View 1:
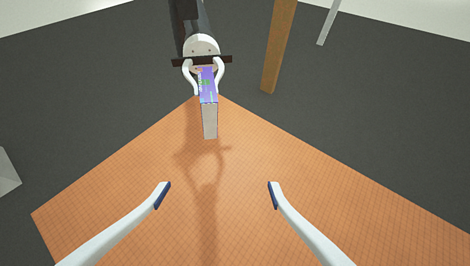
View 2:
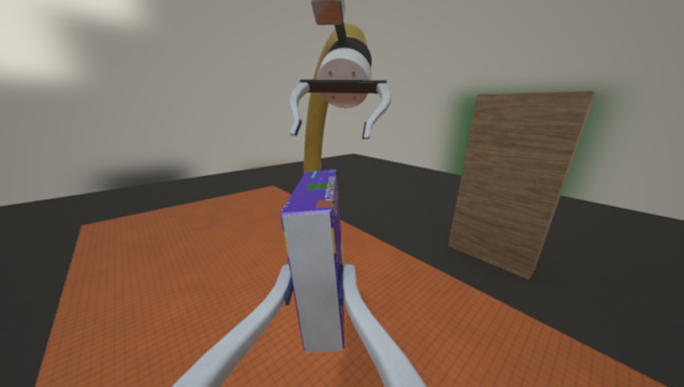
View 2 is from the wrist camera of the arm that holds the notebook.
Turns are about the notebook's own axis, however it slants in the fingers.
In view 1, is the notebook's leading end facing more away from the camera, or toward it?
toward

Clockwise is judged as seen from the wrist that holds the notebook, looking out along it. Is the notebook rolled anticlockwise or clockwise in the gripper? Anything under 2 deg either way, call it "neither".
anticlockwise

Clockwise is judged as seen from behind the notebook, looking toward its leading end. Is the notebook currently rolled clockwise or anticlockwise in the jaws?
anticlockwise

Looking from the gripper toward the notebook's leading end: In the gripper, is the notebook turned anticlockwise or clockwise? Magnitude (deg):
4 deg anticlockwise
